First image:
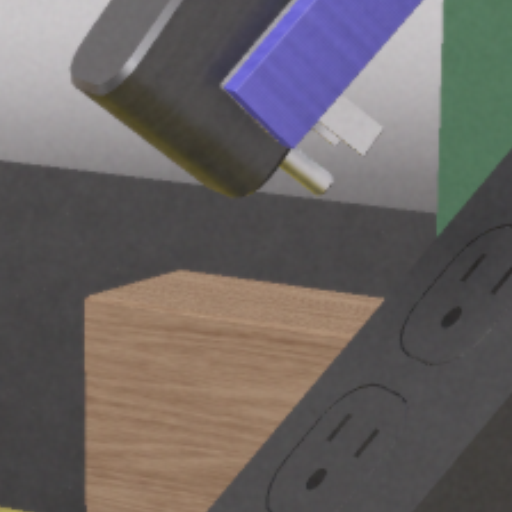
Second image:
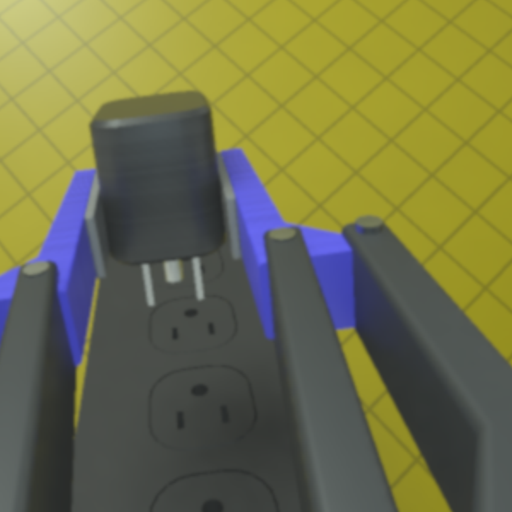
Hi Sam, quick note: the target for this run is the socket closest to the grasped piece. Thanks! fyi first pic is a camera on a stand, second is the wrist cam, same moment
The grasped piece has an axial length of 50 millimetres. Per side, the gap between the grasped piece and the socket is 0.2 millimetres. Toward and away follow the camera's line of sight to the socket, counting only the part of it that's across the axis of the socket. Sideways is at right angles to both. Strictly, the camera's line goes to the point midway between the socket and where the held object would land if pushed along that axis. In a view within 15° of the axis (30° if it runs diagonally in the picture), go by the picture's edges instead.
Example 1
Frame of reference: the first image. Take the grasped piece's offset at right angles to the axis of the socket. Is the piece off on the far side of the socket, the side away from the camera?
No

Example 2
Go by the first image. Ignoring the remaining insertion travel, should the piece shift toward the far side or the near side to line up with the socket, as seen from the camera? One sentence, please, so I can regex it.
It should shift toward the far side.

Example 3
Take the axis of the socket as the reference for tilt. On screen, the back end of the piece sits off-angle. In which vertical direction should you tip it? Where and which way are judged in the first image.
Up
